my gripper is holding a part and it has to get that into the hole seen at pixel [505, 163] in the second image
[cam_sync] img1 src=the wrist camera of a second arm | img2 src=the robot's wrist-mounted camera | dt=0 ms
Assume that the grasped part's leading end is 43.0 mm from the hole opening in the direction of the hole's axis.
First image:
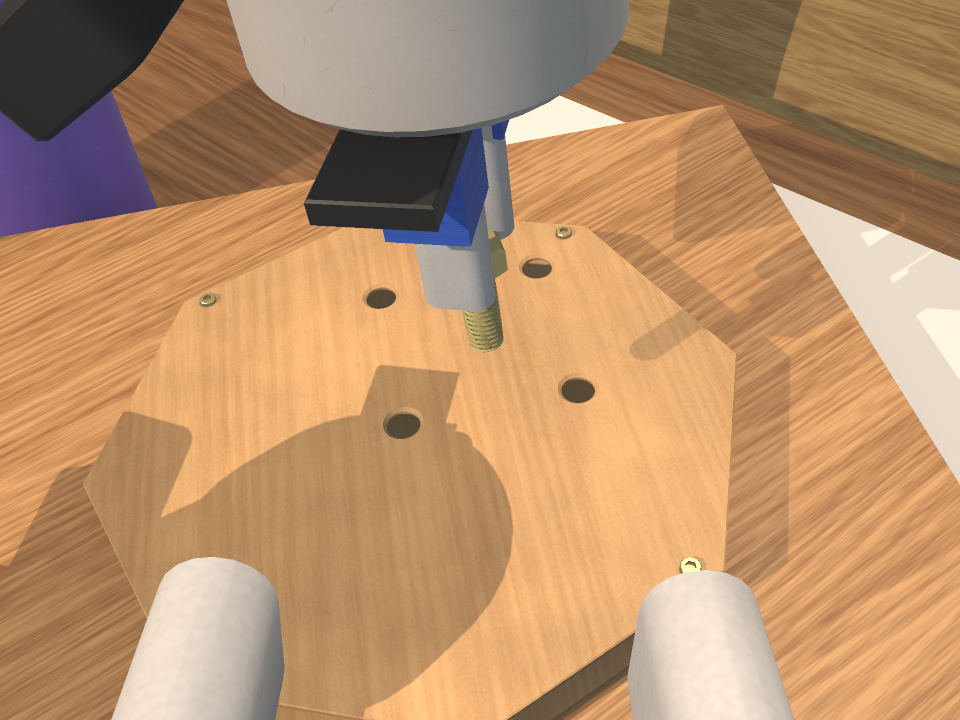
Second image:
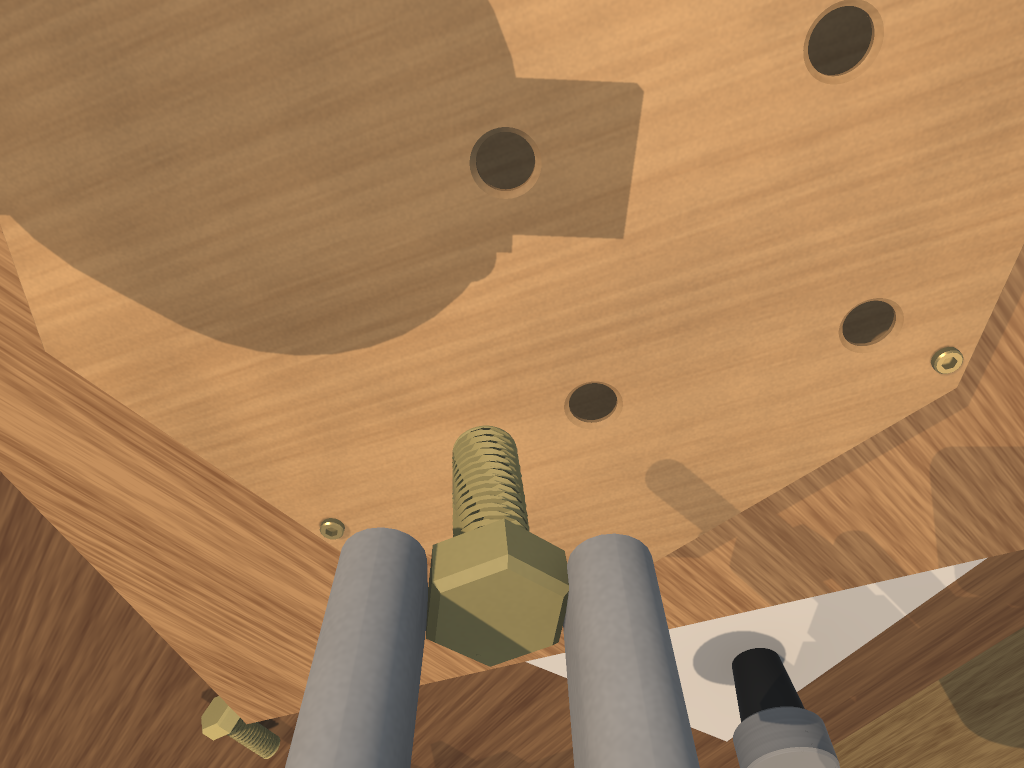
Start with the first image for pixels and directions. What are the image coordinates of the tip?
(486, 340)
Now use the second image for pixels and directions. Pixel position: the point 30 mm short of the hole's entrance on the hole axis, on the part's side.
(505, 229)
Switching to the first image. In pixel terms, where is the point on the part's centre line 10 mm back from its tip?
(481, 312)
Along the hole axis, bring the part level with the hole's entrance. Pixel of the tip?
(497, 437)
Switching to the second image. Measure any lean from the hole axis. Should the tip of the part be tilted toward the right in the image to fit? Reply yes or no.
yes
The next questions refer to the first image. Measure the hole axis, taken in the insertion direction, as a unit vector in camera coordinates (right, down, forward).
[0.08, 0.67, 0.74]
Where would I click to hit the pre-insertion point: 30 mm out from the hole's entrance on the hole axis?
(388, 357)
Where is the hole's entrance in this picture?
(403, 422)
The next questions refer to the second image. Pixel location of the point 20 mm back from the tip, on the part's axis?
(492, 544)
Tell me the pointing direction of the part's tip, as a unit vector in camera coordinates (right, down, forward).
[-0.08, -0.51, 0.86]
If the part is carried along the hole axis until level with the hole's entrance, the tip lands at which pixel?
(490, 314)
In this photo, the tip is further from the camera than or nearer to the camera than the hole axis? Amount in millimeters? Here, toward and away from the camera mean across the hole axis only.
30 mm further
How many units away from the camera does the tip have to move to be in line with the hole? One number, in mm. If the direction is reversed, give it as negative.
-30
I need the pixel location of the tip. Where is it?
(484, 451)
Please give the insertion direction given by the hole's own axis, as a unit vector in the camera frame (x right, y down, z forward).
[0.00, -0.56, 0.83]
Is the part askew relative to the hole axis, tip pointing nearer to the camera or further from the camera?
further
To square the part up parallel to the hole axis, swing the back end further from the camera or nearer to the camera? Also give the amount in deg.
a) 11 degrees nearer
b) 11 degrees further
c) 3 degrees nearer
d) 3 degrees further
d
